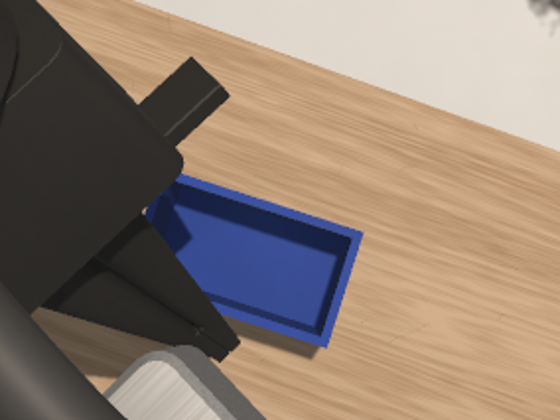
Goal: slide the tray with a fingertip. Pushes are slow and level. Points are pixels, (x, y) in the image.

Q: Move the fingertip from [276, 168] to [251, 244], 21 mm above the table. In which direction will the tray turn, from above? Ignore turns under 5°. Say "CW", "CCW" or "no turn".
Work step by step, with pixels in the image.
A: In the image, it goes mostly down.
The center of mass is at [247, 257].
The push's line passes through the center of mass.
Pushing down, through the center of mass, slides it with almost no turn.
Answer: no turn
